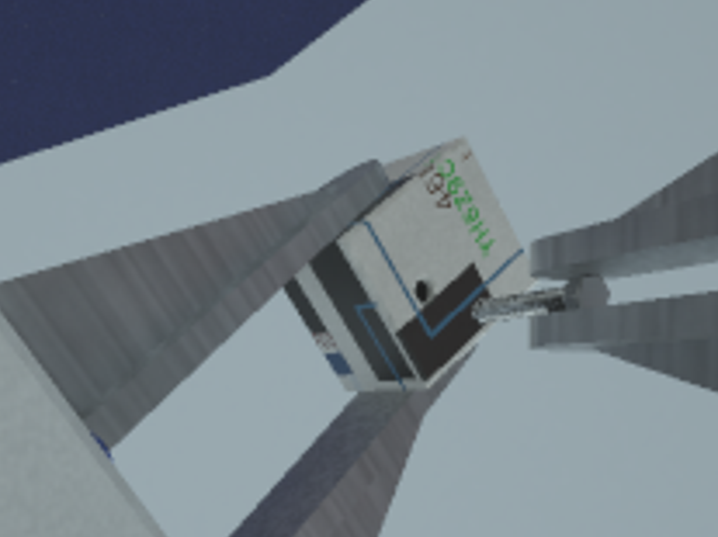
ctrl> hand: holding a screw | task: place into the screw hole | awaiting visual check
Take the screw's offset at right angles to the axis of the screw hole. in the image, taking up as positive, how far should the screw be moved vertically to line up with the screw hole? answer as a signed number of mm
+4 mm
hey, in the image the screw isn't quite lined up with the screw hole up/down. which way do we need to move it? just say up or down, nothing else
up
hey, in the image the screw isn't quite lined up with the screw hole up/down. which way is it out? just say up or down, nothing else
down
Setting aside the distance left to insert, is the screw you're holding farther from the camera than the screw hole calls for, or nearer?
Farther
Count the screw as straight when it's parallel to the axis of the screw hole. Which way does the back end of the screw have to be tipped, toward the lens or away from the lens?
Away from the lens
